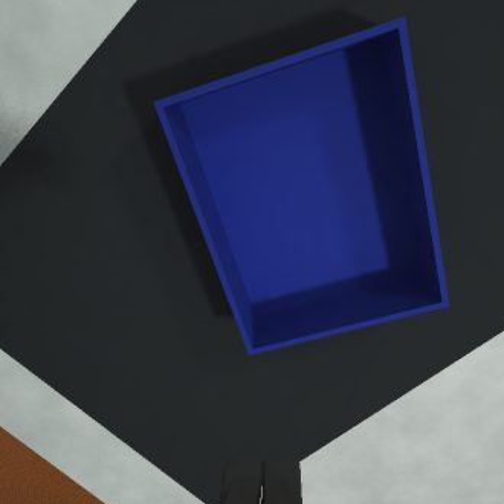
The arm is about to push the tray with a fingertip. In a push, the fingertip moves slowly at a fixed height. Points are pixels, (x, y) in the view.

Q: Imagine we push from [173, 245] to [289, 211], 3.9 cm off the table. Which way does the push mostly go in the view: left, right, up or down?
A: right

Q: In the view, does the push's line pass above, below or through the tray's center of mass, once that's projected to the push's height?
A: Through it

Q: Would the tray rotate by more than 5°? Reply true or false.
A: false
